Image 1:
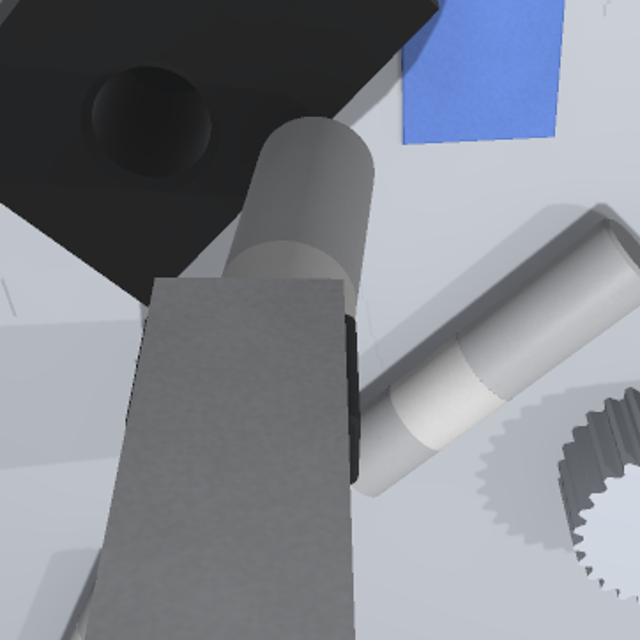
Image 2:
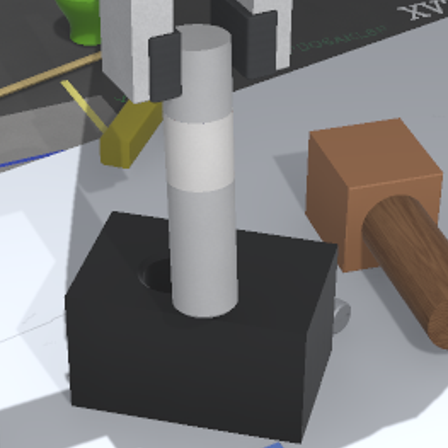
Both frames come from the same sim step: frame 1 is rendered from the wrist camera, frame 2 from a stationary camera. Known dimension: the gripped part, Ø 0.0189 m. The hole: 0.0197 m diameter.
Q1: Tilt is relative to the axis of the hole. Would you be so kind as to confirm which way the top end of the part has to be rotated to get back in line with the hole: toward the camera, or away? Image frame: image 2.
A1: Toward
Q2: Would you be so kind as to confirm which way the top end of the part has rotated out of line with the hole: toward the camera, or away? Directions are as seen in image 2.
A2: Away
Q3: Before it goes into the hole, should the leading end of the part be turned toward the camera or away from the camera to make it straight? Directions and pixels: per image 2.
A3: away
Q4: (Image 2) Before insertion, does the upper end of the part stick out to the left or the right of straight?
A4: left
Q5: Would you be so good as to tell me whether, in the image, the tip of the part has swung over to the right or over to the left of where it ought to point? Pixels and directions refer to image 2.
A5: It has swung 1.9° over to the right.
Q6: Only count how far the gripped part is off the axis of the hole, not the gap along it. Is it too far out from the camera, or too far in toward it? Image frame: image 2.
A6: Too far in toward the camera, 26.0 mm.
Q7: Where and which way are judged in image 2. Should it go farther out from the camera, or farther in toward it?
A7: Farther out from the camera, 26.0 mm.
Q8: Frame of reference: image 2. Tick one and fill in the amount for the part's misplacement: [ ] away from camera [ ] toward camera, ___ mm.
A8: Toward camera, 26.0 mm
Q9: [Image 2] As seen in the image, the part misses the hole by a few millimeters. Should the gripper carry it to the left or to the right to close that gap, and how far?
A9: To the left, 9.0 mm
